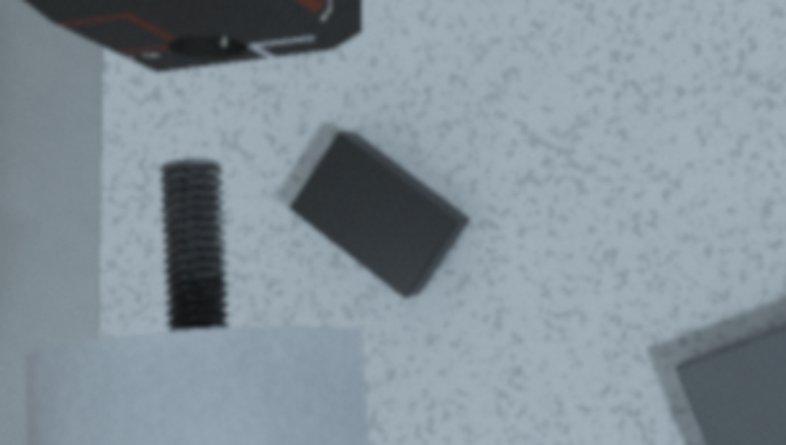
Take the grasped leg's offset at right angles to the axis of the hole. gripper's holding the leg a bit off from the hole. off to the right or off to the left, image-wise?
to the left
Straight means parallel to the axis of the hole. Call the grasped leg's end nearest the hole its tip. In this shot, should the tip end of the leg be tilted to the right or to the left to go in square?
It should be tilted to the right.
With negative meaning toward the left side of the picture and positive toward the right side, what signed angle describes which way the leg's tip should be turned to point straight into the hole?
+3°
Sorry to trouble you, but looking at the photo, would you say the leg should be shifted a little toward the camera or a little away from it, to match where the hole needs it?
toward
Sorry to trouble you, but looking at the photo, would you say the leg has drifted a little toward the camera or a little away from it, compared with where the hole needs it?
away
